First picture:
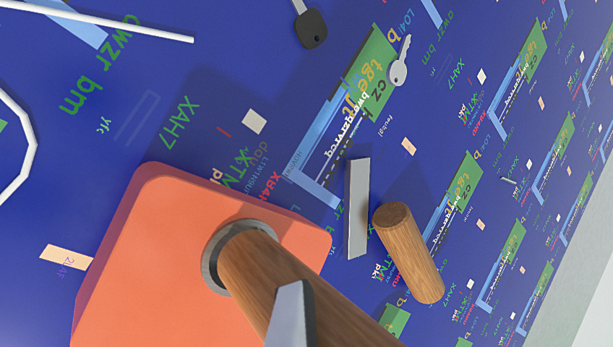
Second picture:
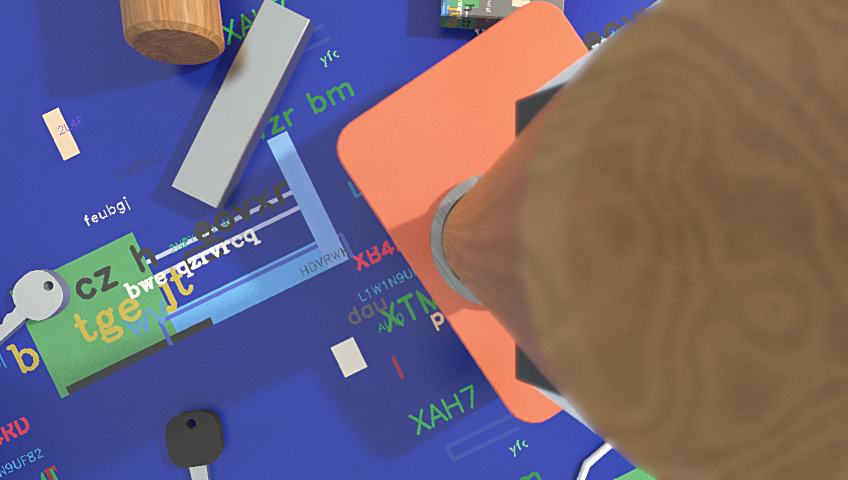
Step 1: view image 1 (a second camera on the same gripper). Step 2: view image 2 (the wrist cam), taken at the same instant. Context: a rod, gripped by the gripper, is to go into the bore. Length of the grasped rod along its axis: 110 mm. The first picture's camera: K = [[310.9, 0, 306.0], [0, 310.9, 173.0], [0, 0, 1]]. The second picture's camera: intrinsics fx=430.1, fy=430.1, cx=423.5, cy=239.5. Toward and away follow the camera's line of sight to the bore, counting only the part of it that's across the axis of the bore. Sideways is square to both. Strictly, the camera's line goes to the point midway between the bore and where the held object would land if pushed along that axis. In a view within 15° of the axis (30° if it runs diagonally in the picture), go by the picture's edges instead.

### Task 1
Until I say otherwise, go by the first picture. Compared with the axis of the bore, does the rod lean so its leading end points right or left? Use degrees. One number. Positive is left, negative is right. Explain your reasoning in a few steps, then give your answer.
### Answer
Leading end at [246, 257]
50 mm back along its center line: [297, 312]
If it were straight, that would be at [296, 313]
The difference has a component of 0.7 px right
At about 2.79 px/mm, that's 0.7 / 2.79 = 0.3 mm
Its back end leans asin(0.3 / 50) = 0° that way
=> 0

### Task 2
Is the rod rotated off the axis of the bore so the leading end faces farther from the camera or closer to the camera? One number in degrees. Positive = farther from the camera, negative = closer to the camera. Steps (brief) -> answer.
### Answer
Leading end at [246, 257]
50 mm back along its center line: [297, 312]
If it were straight, that would be at [296, 313]
The difference has a component of 0.2 px closer to the camera
At about 1.87 px/mm, that's 0.2 / 1.87 = 0.1 mm
Its back end leans asin(0.1 / 50) = 0° that way
=> 0
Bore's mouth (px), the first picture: [243, 258]
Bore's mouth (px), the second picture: [497, 239]
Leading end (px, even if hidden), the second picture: [493, 239]
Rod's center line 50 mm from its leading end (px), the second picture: [535, 239]
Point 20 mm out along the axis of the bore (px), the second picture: [510, 239]
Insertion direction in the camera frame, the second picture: [0.00, 0.00, 1.00]
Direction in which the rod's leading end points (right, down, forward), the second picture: [0.00, 0.00, 1.00]
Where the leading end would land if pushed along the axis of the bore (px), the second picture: [492, 239]
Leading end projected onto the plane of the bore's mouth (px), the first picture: [245, 256]
